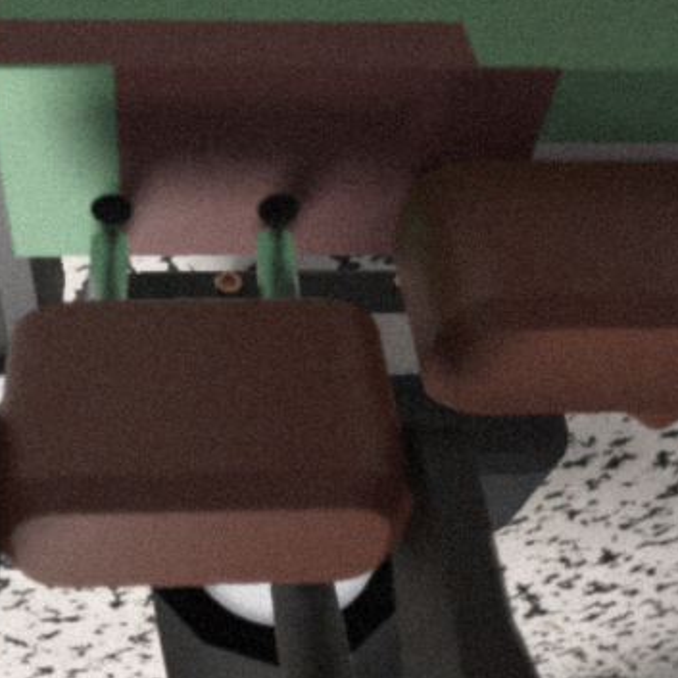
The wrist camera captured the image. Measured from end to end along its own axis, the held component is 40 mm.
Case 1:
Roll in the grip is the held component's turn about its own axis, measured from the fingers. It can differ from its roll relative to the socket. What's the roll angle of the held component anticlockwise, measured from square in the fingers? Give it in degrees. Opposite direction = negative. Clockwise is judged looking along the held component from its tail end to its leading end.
0

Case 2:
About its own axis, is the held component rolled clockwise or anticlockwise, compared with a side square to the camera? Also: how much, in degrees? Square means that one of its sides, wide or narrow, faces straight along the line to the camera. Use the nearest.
Clockwise, 2°

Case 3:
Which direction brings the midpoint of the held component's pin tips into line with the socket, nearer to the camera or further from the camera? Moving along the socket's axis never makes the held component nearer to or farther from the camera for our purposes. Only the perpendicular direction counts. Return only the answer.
Nearer

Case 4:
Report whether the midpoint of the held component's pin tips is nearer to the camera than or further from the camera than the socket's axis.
Further
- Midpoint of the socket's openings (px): (195, 209)
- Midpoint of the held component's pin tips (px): (191, 238)
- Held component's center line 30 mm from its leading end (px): (199, 457)
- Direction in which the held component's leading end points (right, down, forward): [-0.04, -0.75, 0.66]
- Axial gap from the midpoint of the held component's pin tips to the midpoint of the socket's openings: 1.0 mm
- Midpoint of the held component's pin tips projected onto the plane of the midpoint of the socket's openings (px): (191, 232)
